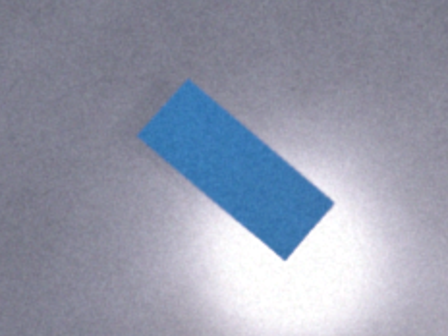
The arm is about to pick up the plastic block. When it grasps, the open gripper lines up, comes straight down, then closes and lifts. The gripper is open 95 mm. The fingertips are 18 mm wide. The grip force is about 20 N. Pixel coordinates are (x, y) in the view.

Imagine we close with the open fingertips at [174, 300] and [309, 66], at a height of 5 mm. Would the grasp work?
Yes.
